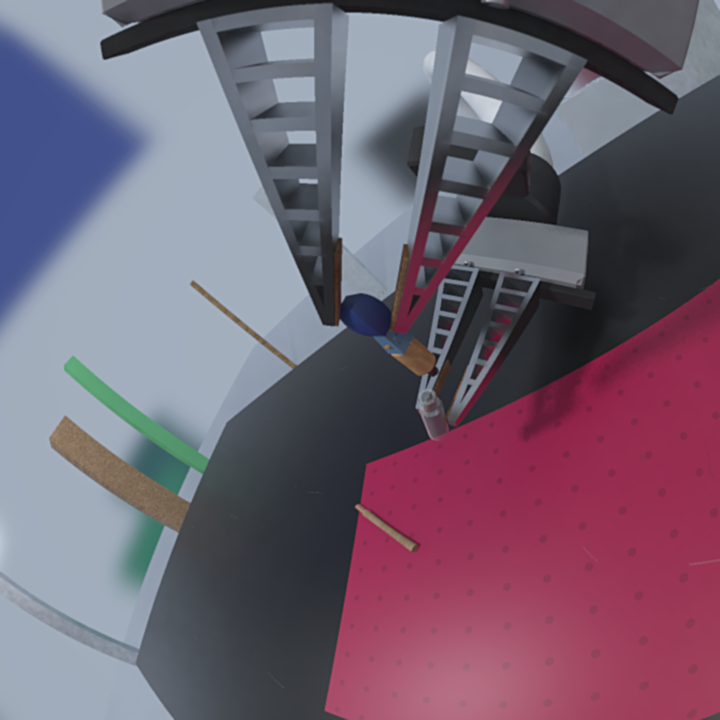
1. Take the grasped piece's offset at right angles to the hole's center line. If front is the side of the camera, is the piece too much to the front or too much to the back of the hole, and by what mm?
Too much to the back, 3 mm.
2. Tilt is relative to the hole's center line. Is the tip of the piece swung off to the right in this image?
Yes.
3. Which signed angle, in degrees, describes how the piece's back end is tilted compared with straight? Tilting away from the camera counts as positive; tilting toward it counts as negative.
+8°
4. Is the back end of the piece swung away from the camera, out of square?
Yes
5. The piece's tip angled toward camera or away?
toward
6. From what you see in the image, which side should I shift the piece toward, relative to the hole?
The left
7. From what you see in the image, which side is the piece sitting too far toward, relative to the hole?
The right
